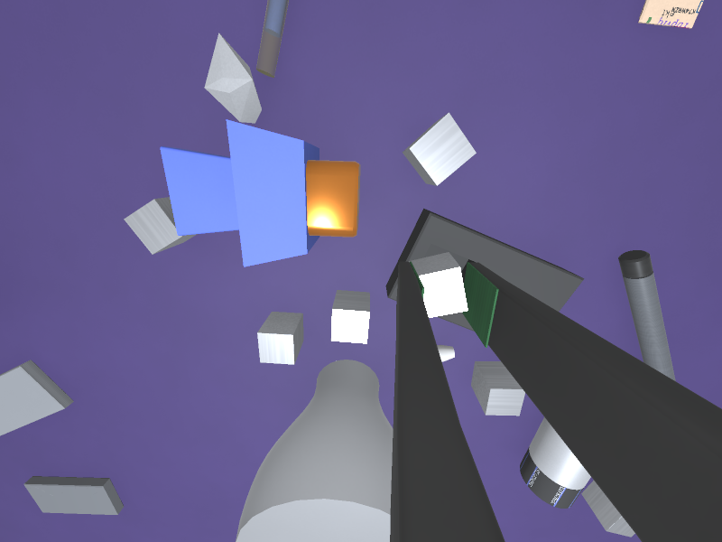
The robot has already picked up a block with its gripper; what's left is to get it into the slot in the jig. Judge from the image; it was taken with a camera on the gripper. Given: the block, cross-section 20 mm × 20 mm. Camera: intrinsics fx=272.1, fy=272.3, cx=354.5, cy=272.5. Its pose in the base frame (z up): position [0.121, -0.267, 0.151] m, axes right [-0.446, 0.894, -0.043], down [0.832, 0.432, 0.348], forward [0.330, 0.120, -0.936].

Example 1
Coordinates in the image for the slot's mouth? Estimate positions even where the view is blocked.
[442, 277]
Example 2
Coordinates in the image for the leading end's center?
[431, 275]
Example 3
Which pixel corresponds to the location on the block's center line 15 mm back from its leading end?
[436, 286]
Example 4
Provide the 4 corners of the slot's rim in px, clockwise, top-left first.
[431, 243], [479, 263], [452, 307], [407, 289]
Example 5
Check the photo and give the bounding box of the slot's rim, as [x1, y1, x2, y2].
[407, 243, 479, 307]
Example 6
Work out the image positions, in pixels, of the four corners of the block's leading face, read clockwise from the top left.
[407, 261], [448, 251], [455, 289], [416, 297]
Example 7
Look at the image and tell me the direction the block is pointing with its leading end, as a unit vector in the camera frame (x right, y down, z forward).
[0.13, -0.31, 0.94]
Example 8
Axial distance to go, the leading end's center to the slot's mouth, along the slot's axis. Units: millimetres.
4.2 mm
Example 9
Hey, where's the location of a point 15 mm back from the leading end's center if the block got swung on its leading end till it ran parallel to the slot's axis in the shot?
[439, 287]
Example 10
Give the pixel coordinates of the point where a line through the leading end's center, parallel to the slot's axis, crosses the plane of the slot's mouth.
[430, 272]
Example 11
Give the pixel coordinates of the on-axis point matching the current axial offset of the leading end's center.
[444, 280]
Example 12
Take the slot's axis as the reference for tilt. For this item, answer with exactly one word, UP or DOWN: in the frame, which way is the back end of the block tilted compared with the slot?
UP
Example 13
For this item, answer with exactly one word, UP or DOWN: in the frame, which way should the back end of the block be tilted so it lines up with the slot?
DOWN
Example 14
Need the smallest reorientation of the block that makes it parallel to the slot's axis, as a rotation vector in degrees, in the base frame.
[-6, -1, 0]
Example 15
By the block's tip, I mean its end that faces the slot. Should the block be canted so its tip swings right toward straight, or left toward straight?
Left
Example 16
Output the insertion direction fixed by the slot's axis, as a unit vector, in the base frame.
[0.00, 0.00, -1.00]
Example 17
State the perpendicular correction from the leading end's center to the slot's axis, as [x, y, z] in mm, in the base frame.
[-0.8, 6.9, 0.0]
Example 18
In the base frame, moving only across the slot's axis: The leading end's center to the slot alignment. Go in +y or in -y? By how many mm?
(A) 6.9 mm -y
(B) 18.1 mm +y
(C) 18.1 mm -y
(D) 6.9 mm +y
D
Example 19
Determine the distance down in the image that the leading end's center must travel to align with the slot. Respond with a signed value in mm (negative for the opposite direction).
2.4
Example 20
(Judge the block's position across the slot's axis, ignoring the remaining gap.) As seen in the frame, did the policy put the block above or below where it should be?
Above
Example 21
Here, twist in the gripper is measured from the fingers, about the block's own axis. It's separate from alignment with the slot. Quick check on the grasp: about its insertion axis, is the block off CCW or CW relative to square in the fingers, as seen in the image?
CCW
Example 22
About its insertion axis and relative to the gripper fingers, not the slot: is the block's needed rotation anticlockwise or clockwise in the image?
clockwise
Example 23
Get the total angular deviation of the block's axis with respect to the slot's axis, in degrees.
6
